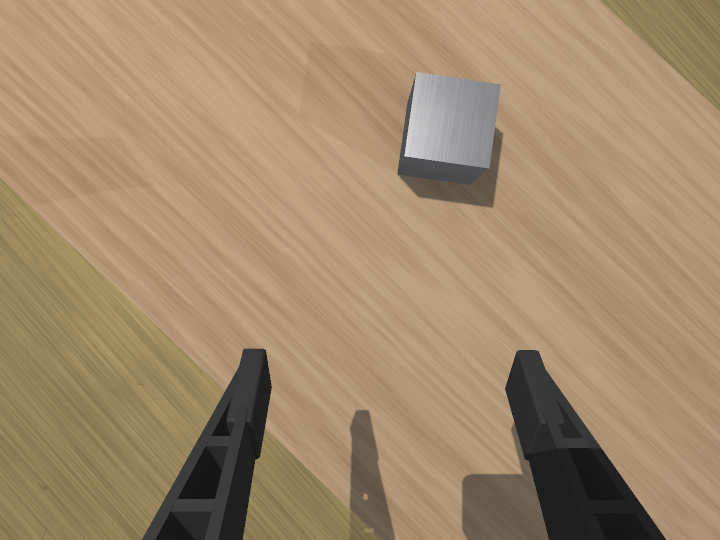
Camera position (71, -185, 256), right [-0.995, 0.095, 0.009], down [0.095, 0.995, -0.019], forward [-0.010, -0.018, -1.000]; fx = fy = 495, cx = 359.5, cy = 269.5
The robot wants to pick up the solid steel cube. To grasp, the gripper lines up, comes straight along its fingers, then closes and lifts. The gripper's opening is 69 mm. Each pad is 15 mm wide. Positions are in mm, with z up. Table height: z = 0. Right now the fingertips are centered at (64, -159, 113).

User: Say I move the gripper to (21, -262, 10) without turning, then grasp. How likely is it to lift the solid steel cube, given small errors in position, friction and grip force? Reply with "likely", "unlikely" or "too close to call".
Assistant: likely

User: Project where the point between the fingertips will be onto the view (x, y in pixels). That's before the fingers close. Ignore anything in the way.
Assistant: (440, 118)

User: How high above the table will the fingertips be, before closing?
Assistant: 10 mm
